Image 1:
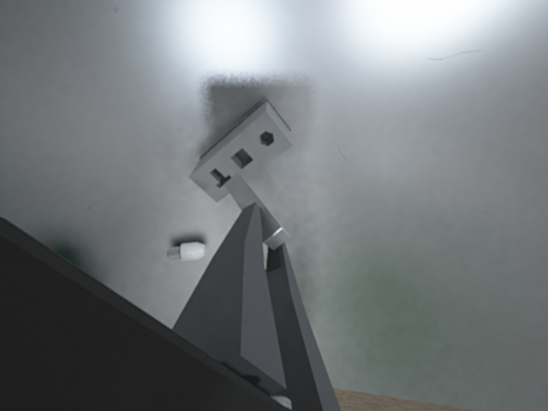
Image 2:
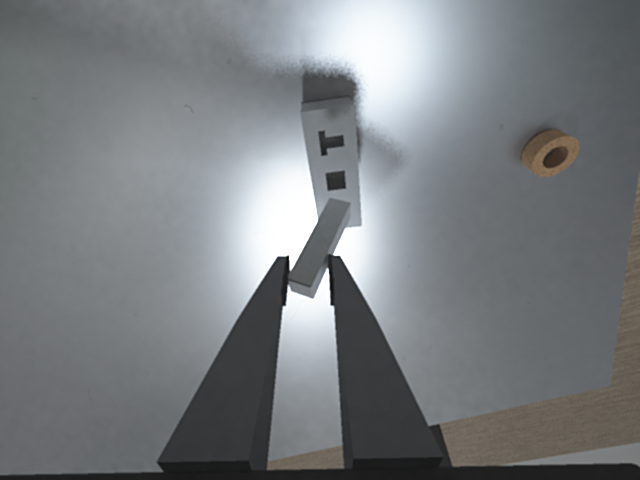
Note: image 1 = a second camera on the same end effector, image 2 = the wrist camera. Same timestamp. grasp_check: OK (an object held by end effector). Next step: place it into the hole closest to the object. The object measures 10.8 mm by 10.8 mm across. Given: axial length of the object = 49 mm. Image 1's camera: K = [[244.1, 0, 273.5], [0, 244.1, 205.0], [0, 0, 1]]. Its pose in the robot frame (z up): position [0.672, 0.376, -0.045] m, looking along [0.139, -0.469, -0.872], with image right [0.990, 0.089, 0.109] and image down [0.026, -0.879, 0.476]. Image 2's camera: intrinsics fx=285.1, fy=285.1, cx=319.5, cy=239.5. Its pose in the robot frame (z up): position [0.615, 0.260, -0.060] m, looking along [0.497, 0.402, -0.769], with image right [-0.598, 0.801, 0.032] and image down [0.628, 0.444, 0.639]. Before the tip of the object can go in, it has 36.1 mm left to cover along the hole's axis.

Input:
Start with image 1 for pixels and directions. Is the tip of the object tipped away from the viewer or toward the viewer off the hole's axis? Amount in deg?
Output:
0 degrees
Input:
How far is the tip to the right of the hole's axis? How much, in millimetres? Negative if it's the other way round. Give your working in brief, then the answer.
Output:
Tip at [235, 182], hole at [241, 158]
Gap along the axis ≈ 36.1 mm
Pushed straight in, it lands at [241, 158]
Its miss has a component of 0.0 px to the left
Scale that way ≈ 1.43 px/mm
Offset = 0.0 / 1.43 = 0.0 mm
Answer: 0.0
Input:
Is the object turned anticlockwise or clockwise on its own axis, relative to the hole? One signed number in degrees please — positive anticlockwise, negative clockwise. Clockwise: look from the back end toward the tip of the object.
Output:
-8
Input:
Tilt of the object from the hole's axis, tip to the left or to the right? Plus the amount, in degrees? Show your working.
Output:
Tip at [235, 182]
30 mm back along its center line: [259, 214]
If it were straight, that would be at [228, 212]
The difference has a component of 31.2 px to the right
At about 2.03 px/mm, that's 31.2 / 2.03 = 15.4 mm
Its back end leans asin(15.4 / 30) = 31° that way, so its tip points to the left
Answer: left, 31 degrees
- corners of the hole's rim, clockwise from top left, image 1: [230, 157], [242, 147], [253, 160], [241, 169]
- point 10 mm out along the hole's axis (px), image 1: [240, 164]
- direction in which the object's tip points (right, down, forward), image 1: [-0.50, -0.60, 0.63]
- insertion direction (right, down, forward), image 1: [-0.01, -0.55, 0.84]
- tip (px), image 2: [340, 207]
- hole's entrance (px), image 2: [335, 180]
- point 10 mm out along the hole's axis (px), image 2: [337, 187]
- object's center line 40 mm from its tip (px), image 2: [308, 272]
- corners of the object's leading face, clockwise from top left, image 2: [331, 197], [350, 202], [349, 216], [331, 211]
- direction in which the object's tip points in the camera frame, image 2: [0.38, -0.75, 0.55]
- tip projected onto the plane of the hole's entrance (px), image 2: [335, 180]
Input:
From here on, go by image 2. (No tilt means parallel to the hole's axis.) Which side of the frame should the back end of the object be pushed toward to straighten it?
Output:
Right
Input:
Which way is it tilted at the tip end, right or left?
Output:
right
